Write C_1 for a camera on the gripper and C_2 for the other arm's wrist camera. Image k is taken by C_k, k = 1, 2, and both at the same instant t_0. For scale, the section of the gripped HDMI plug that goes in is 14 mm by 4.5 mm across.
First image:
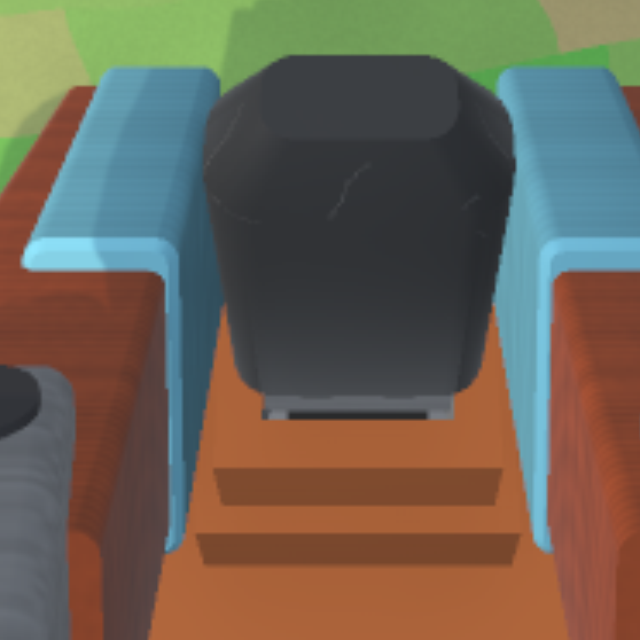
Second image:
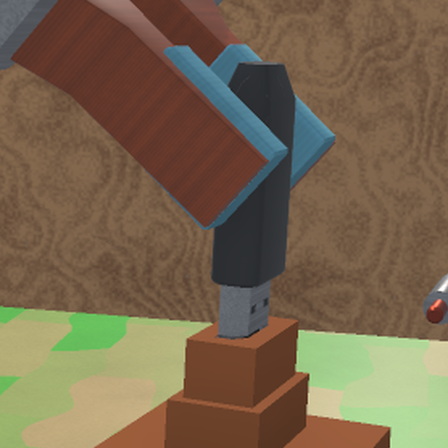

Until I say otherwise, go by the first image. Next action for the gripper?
It's lined up and straight, so slide it straight in.
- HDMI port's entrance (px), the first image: [358, 384]
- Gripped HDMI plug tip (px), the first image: [358, 382]
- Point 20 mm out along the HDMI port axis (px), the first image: [358, 282]
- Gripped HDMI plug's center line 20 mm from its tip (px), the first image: [358, 279]
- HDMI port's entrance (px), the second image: [244, 329]
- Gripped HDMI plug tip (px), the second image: [245, 328]
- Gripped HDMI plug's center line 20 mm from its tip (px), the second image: [252, 213]
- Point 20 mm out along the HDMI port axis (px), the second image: [251, 213]
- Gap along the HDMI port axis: 0.2 mm
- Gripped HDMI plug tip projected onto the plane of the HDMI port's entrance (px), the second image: [245, 329]
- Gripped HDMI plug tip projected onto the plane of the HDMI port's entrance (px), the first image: [358, 382]
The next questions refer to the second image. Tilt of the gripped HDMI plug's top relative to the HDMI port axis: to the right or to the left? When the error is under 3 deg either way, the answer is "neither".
neither
